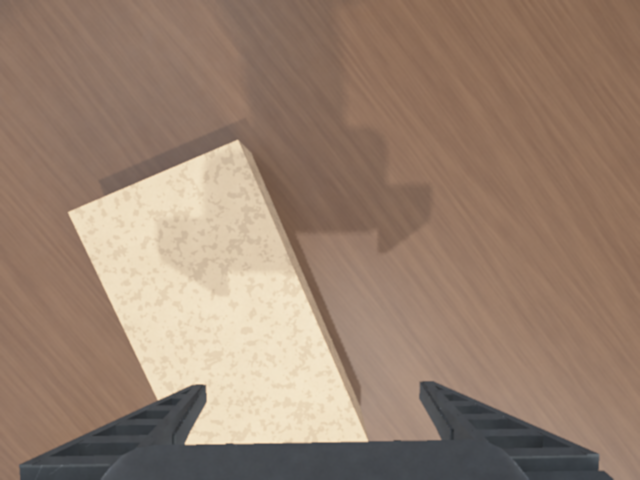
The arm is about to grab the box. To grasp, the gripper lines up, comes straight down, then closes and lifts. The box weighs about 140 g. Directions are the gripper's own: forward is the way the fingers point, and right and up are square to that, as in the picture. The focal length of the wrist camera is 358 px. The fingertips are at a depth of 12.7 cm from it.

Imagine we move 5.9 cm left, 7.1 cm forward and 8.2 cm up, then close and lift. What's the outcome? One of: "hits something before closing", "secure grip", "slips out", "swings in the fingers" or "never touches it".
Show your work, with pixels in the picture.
Open fingertips: (130, 177) and (272, 176)
Their height above the table: 2.0 cm
Way in: clear.
The fingers overlap it by 1.7 cm from their tips.
They meet a corner or a slope.
That's too steep for friction to hold.
Answer: slips out

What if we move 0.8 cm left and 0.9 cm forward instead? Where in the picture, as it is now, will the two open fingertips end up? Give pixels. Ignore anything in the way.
(191, 380) and (389, 378)

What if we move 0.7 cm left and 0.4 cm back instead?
(181, 399) and (401, 396)

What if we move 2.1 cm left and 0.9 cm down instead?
(148, 419) and (361, 415)

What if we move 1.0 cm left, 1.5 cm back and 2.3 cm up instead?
(157, 345) and (401, 342)

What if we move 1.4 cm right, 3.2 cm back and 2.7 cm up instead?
(223, 353) and (509, 349)

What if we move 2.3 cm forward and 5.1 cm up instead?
(219, 243) and (404, 242)

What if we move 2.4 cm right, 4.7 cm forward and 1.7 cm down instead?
(285, 378) and (437, 376)

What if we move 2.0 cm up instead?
(205, 338) and (420, 335)
